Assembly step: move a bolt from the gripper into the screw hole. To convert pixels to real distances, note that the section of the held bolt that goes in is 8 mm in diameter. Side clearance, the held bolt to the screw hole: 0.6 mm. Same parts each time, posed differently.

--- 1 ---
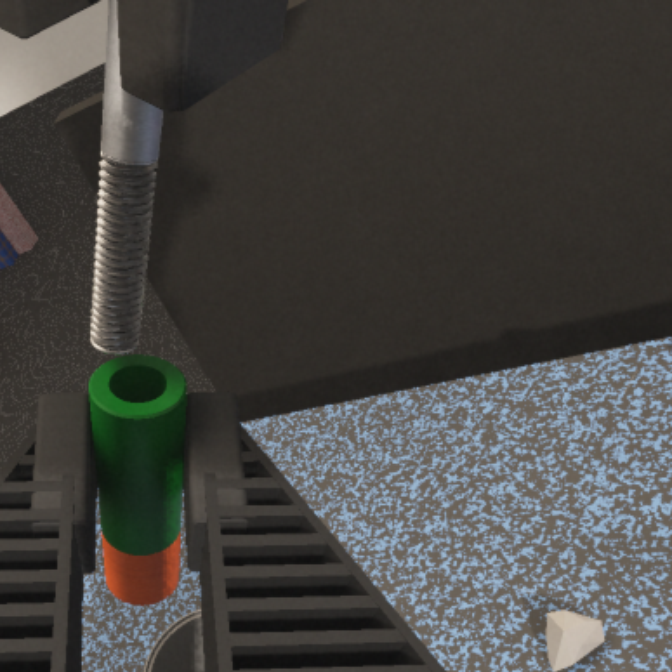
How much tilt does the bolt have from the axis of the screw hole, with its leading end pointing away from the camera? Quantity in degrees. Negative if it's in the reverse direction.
-6
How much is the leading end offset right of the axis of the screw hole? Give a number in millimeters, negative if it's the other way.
-3.5
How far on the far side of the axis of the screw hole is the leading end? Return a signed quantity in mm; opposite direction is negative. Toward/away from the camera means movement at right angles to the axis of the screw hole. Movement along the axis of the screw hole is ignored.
6.3
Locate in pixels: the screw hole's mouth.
(137, 383)

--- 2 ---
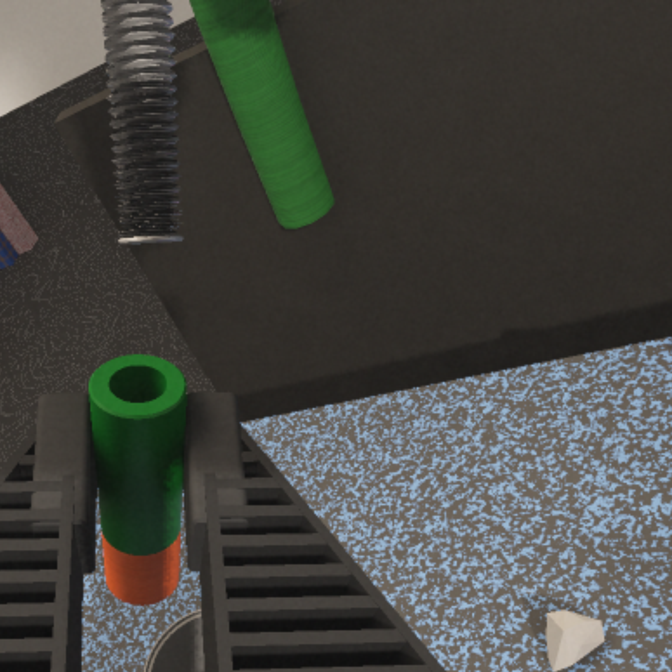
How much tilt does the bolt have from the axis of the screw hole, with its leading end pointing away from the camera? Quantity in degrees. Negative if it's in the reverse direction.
-30
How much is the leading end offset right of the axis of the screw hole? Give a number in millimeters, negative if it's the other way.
2.1
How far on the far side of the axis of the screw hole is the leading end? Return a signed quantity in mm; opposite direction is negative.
-9.8
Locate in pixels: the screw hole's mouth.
(137, 383)

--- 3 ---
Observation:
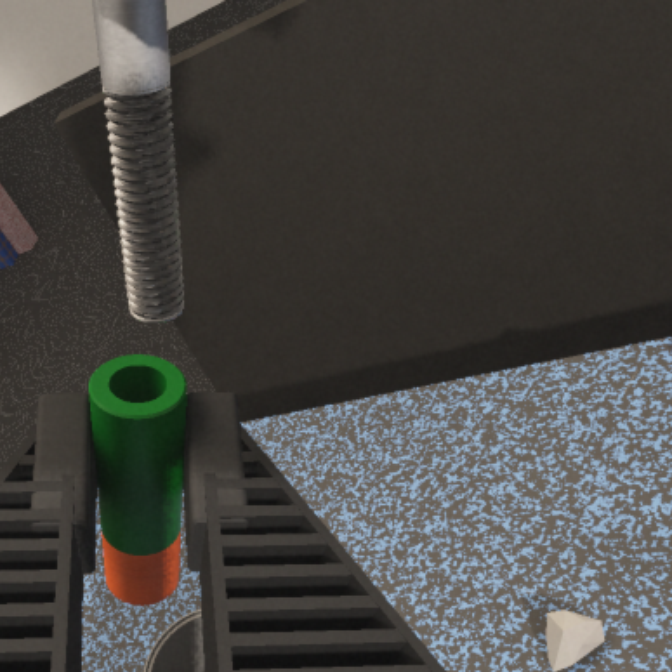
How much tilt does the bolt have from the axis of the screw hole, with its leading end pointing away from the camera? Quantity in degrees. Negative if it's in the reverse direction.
-3
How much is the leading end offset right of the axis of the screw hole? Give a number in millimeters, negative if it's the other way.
3.0
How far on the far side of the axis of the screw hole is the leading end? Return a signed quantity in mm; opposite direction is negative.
-2.3
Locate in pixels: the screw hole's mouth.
(137, 383)

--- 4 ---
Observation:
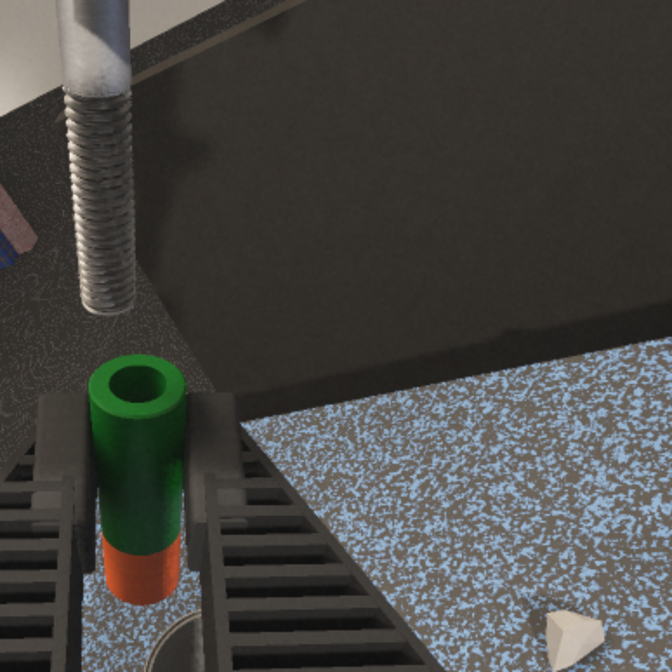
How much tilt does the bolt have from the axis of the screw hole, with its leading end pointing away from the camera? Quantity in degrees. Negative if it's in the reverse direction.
0
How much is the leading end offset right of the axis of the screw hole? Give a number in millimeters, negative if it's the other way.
-3.8
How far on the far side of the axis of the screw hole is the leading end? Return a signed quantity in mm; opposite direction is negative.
0.7
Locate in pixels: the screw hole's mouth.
(137, 383)

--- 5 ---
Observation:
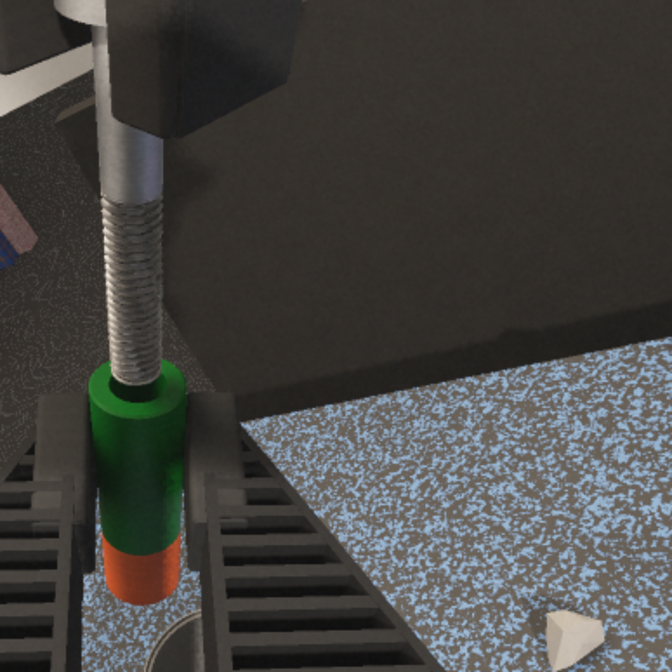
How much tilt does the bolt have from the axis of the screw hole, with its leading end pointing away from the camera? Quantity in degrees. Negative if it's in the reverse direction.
0
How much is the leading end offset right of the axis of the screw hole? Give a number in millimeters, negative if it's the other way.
-0.2
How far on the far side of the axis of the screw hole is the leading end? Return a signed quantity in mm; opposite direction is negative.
-0.5
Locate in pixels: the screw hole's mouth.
(137, 383)
